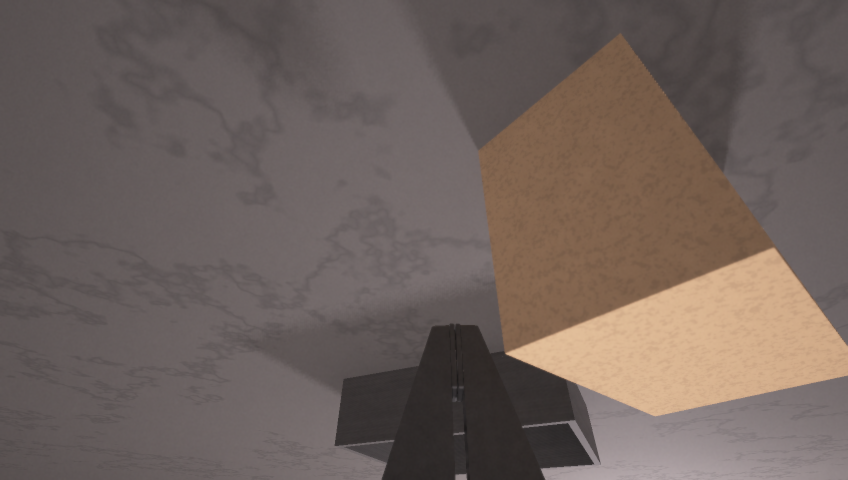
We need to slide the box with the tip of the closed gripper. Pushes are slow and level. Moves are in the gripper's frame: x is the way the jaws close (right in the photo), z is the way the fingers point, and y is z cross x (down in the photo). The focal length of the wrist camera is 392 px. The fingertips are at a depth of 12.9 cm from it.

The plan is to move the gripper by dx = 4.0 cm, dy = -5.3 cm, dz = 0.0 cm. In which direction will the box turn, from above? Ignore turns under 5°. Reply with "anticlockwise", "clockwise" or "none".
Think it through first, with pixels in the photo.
The push goes from [454, 332] to [638, 222].
In the photo, it goes mostly right.
The center of mass is at [639, 242]. Projected to the push's height, it's at [647, 261].
The push's line passes above the center of mass.
Pushing right, above the center of mass, turns it clockwise.
Answer: clockwise
